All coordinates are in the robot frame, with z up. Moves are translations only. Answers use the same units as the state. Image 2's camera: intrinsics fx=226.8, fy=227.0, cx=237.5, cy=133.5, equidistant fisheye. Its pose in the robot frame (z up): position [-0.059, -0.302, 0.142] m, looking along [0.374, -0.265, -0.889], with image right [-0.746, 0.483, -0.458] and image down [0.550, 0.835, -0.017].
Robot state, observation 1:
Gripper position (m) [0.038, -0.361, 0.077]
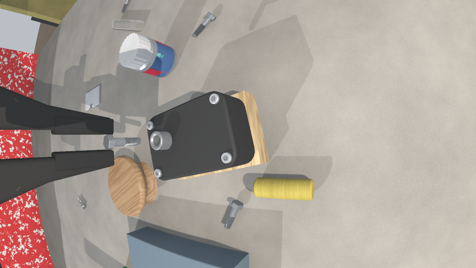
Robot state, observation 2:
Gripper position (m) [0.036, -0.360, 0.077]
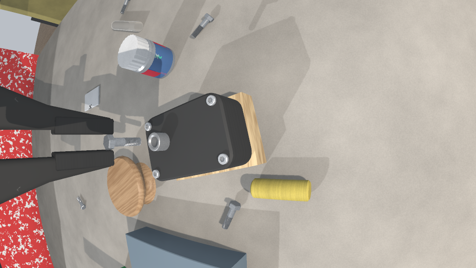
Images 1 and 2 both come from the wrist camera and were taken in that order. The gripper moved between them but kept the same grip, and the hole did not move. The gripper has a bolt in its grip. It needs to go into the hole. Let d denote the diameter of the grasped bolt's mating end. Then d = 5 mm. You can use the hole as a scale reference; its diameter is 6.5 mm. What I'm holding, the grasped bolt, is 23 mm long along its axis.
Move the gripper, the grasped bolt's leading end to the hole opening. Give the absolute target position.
[0.032, -0.357, 0.069]
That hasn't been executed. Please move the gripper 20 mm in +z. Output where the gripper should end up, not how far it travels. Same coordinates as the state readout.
[0.036, -0.360, 0.097]
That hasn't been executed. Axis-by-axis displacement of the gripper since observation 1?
[-0.002, 0.001, 0.000]
